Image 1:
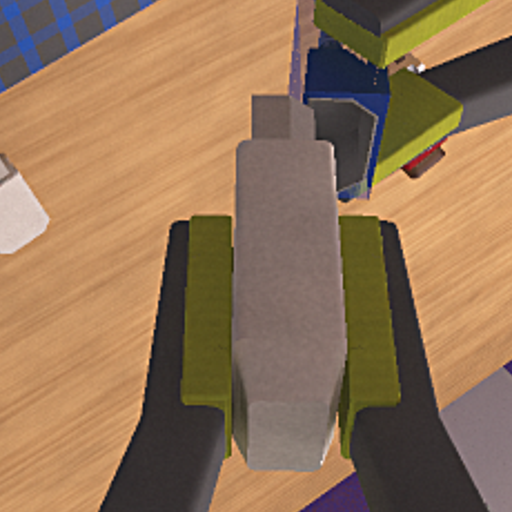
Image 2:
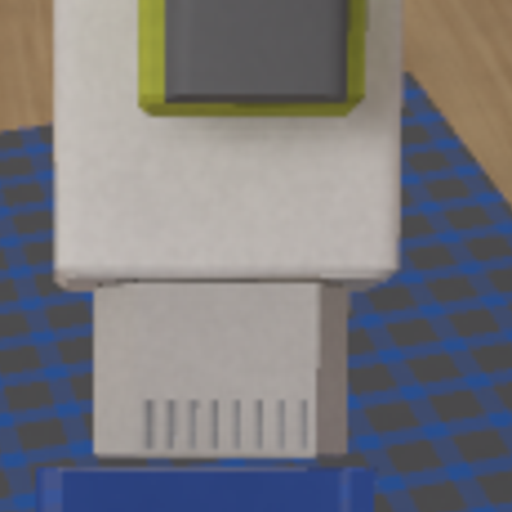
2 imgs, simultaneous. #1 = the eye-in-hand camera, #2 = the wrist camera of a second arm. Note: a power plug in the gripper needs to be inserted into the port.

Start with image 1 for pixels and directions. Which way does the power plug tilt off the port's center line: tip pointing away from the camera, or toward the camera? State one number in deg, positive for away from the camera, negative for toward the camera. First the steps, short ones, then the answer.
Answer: If it were straight, the power plug would be seen about 43° from end-on
It's seen about 43° from end-on
Its back end leans 43 - 43 = 0°
Answer: 0

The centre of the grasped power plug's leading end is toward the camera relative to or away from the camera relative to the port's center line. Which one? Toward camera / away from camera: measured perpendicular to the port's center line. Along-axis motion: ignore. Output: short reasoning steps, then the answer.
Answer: Image 1: tip at (281, 140), port at (337, 148)
Image 2: tip at (220, 457), port at (200, 468)
Let g be the gap along the axis, d the offset away from image 1's camera, and s the offset to the right in image 1
s ≈ -8.5 mm
In image 1 it looks -1.9 mm out along the axis: 0.69 g + 0.73 d + 0.03 s = -1.9
In image 2 it looks 0.8 mm out along the axis: 1.0 g - 0.01 s = 0.8
Solving: g = 0.7 mm, d = -2.9 mm
Answer: toward
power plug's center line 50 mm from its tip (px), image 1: (286, 427)
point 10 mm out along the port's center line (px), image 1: (340, 194)
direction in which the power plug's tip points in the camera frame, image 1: [0.01, -0.78, 0.62]
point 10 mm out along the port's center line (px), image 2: (201, 317)
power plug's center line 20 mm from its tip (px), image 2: (222, 172)
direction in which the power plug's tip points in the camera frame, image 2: [0.00, 0.99, 0.12]
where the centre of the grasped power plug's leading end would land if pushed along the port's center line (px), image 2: (220, 467)
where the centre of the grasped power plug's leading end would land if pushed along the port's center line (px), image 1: (281, 137)
